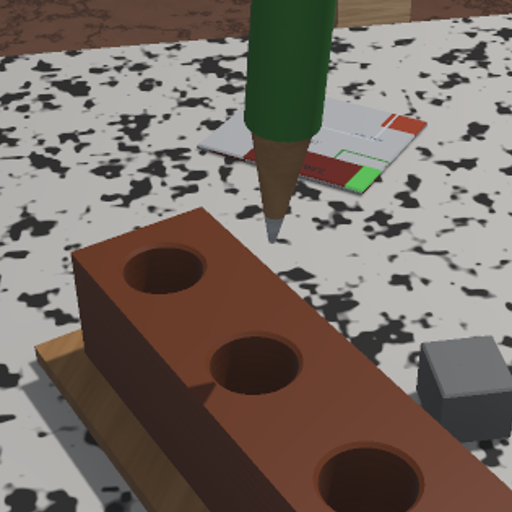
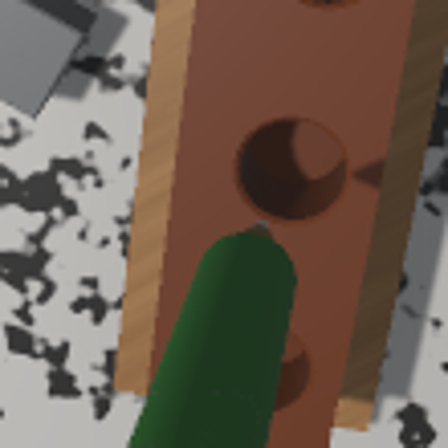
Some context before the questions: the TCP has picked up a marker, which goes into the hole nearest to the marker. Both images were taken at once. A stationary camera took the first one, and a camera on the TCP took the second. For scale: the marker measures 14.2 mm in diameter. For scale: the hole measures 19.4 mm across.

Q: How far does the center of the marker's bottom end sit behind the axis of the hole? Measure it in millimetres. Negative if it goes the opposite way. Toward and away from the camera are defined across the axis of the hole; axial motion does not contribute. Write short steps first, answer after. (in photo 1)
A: Photo 1: leading end at [272, 241], hole at [254, 361]
Photo 2: leading end at [262, 224], hole at [292, 172]
Let g be the gap along the axis, d the offset away from photo 1's camera, and s the offset to the right in photo 1
s ≈ 4.1 mm
In photo 1 it looks 23.8 mm out along the axis: 0.76 g + 0.65 d - 0.01 s = 23.8
In photo 2 it looks -3.5 mm across the axis (right is positive): -0.54 d - 0.84 s = -3.5
Solving: g = 31.3 mm, d = 0.1 mm
Final answer: 0.1
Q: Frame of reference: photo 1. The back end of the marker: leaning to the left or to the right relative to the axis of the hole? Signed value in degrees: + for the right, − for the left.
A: 4
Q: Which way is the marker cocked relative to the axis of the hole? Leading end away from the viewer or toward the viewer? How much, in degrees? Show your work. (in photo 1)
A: If it were straight, the marker would be seen about 55° from end-on
It's seen about 51° from end-on
Its back end leans 55 - 51 = 4° toward the viewer, so its leading end points away from the viewer
Final answer: 4° away
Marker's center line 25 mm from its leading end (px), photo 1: [281, 134]
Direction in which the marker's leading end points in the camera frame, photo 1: [-0.04, 0.72, 0.69]
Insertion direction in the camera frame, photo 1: [0.03, 0.77, 0.64]
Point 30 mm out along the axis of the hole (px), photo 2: [283, 236]
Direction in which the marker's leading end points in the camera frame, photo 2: [0.14, -0.45, 0.88]
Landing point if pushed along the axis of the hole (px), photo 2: [274, 159]
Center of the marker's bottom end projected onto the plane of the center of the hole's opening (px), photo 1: [272, 360]
